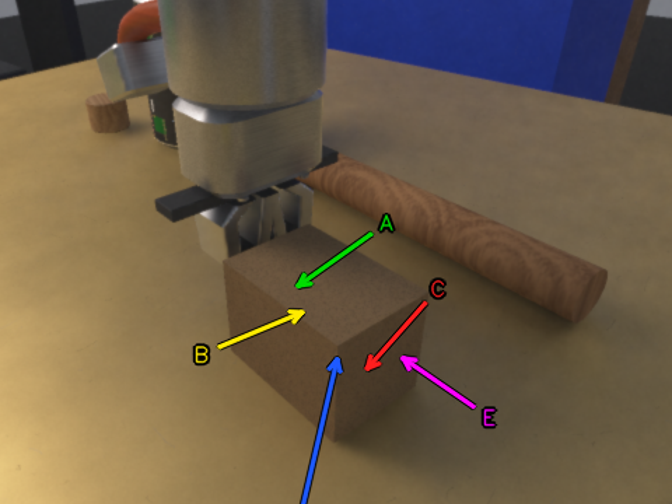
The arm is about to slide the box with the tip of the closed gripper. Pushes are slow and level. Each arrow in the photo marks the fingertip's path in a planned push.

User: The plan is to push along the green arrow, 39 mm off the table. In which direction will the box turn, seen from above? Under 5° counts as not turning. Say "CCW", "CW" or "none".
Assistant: CCW

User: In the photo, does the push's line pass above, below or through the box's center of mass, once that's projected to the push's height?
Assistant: Above it

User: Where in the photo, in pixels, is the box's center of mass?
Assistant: (320, 324)

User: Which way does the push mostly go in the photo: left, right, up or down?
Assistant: left

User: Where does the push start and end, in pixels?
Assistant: From (371, 234) to (298, 285)
